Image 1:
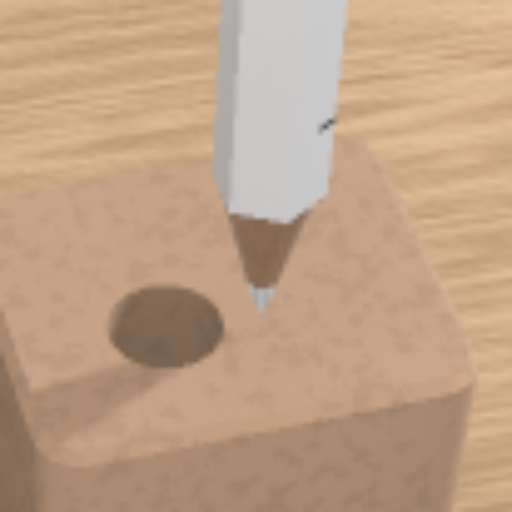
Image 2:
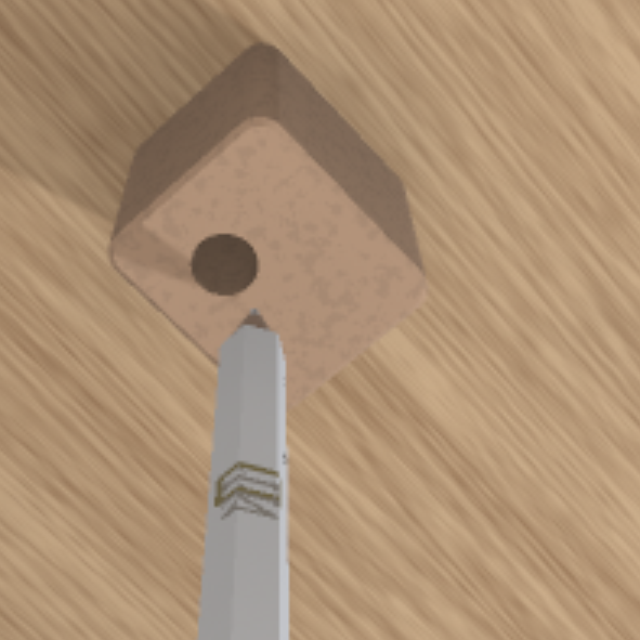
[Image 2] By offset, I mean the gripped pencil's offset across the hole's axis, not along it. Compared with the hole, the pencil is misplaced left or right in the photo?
Right
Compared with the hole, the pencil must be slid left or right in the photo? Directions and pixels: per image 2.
Left
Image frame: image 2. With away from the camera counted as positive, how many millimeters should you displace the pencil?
-7.5 mm
